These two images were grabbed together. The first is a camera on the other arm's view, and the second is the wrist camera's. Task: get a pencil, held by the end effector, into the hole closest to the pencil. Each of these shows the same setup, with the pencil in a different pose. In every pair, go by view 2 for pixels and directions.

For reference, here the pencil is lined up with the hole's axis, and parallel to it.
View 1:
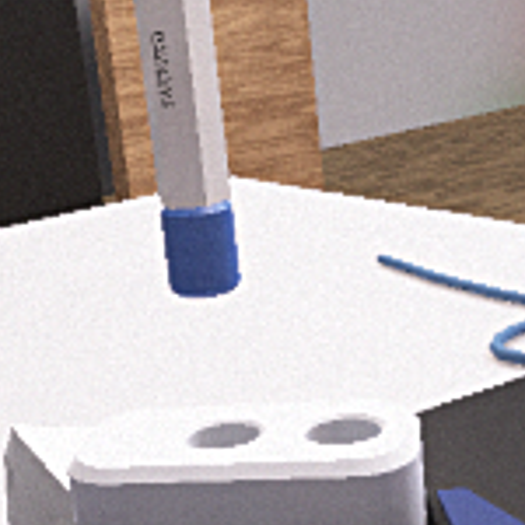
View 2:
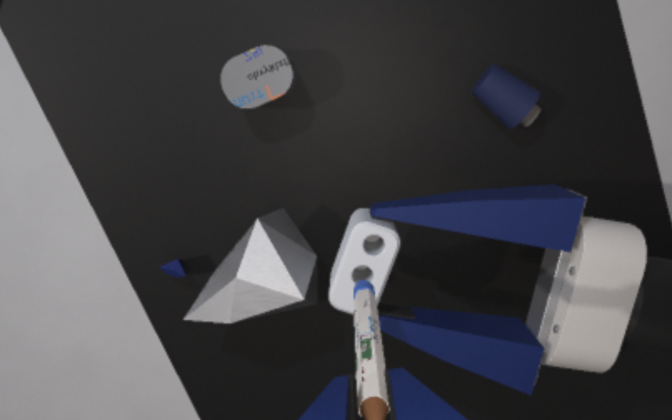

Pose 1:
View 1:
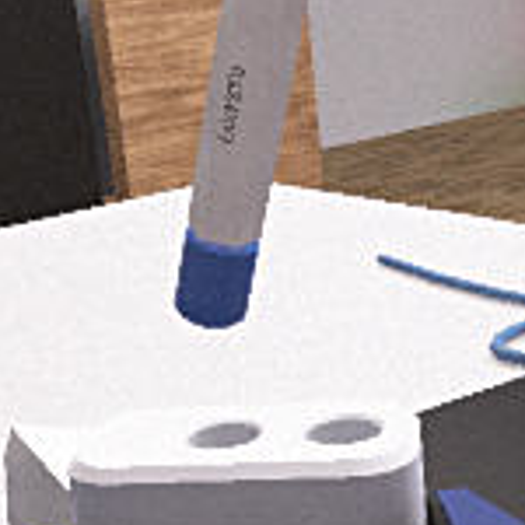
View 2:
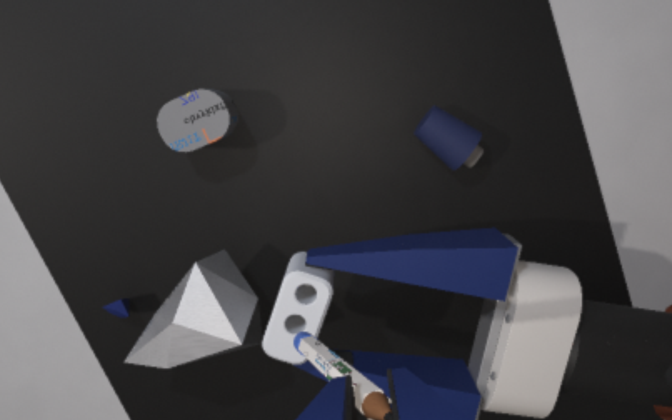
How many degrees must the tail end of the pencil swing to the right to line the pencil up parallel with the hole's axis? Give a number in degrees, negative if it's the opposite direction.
-12.4
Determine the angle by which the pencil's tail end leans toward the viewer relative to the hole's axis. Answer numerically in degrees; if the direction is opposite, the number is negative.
16.3
